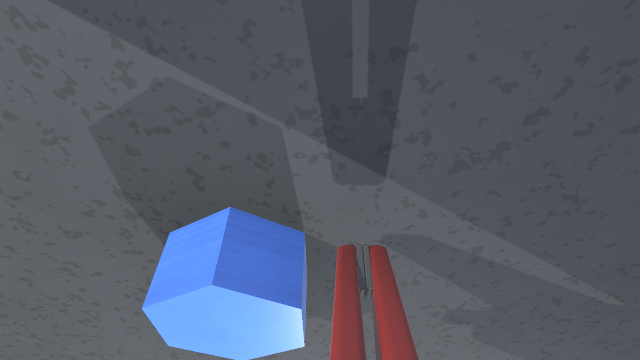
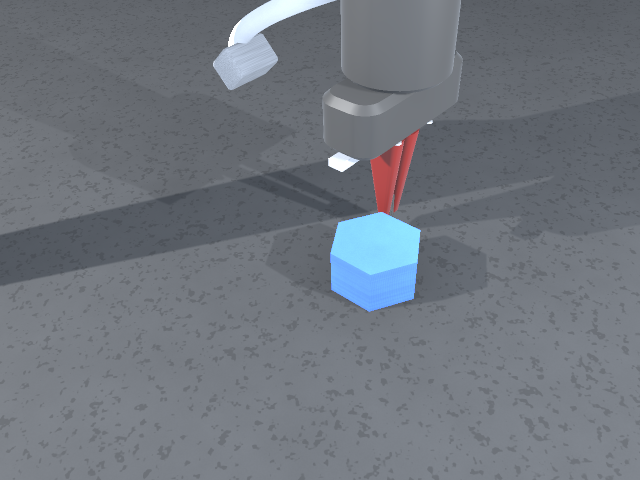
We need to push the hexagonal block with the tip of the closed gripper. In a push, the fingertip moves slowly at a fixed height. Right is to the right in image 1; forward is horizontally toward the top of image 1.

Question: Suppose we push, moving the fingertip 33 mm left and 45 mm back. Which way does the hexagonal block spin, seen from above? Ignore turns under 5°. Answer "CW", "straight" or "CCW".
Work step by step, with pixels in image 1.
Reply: The push goes from (361, 248) to (277, 308).
In image 1, it goes mostly left.
The center of mass is at (236, 289). Projected to the push's height, it's at (237, 283).
The push's line passes below the center of mass.
Pushing left, below the center of mass, turns it clockwise.
Answer: CW

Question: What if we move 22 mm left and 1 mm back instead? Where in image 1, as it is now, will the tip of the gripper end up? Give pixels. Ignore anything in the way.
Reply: (300, 250)

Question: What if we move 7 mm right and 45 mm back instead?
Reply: (370, 308)
